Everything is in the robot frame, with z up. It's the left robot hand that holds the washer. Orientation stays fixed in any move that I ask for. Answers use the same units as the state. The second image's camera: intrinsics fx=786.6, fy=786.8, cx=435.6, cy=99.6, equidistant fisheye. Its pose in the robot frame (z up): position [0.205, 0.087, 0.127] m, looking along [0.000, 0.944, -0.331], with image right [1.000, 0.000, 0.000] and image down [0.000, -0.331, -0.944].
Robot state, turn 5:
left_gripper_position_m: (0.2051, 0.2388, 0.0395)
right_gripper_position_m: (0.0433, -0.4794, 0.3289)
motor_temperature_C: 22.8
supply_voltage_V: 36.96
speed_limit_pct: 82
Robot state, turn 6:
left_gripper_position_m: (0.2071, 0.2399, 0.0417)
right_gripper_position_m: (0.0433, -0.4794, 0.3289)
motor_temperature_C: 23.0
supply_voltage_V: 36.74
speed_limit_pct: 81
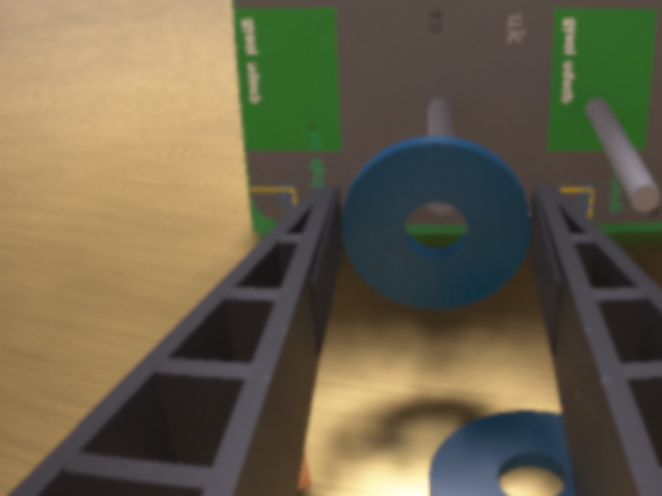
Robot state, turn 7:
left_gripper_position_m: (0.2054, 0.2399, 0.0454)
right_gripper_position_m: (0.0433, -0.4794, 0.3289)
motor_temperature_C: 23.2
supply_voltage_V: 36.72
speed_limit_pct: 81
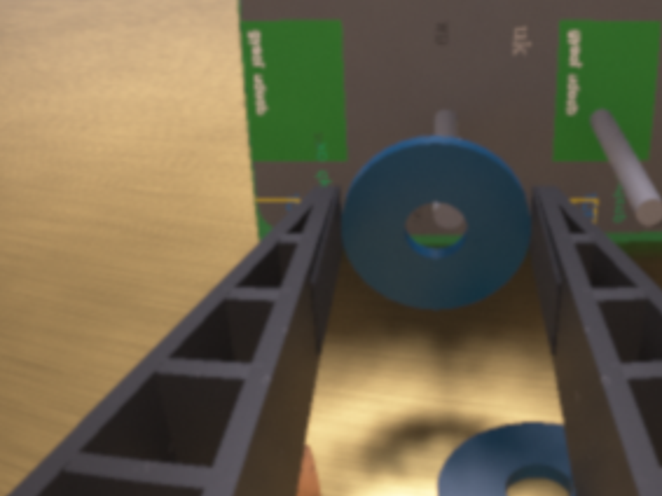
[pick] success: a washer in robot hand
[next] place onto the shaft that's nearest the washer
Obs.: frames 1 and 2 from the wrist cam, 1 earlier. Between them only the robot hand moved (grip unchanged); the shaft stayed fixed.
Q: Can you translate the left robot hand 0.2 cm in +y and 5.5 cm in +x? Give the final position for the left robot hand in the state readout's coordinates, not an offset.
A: (0.2604, 0.2419, 0.0454)
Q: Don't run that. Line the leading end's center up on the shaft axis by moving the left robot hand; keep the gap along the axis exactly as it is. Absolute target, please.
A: (0.2084, 0.2399, 0.0455)
